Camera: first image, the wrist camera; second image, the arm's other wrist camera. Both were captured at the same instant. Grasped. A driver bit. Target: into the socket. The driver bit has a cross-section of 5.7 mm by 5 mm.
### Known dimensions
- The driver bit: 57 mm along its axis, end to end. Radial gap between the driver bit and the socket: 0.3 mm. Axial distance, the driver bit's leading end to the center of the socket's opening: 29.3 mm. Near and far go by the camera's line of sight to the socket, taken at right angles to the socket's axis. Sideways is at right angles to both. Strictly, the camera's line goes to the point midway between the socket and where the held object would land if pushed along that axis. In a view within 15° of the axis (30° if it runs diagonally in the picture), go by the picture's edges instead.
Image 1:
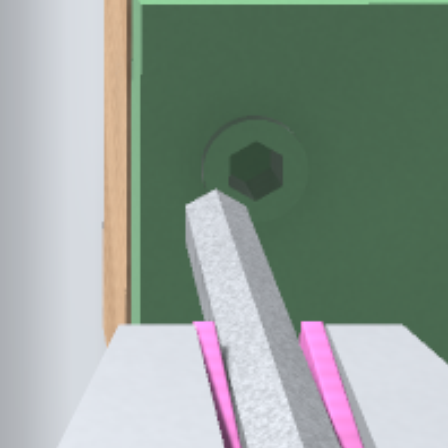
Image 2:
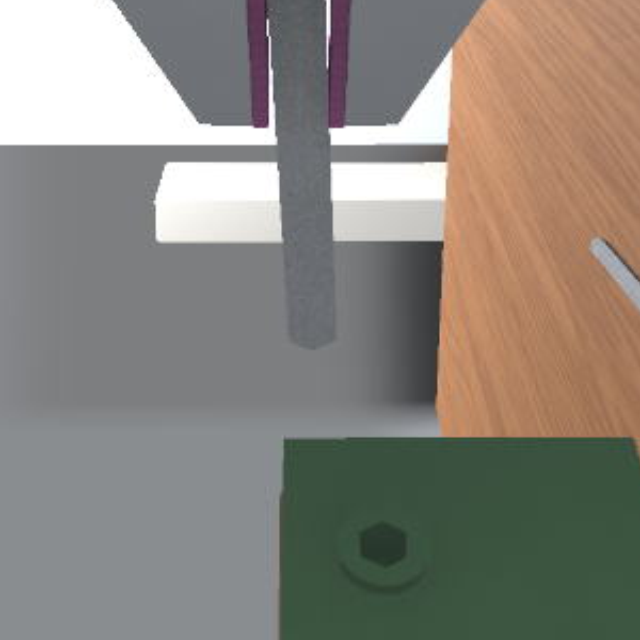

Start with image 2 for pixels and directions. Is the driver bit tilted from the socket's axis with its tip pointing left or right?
right
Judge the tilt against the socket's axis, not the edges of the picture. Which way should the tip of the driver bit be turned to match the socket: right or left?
Left
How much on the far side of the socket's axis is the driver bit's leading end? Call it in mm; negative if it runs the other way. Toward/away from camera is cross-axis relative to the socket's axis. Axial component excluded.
3.7
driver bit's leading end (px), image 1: [214, 221]
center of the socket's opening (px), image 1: [255, 171]
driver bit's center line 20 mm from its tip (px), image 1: [243, 312]
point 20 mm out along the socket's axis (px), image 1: [293, 234]
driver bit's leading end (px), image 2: [312, 333]
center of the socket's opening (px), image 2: [383, 544]
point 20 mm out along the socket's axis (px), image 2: [391, 426]
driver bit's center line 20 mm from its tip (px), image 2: [305, 180]
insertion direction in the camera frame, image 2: [0.00, 0.83, 0.56]
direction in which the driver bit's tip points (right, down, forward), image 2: [0.04, 0.83, 0.56]
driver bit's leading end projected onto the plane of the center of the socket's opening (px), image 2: [310, 513]
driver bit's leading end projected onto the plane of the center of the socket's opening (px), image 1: [174, 130]
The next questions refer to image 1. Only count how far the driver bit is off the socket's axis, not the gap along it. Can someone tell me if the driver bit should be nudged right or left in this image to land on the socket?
It should be nudged right.
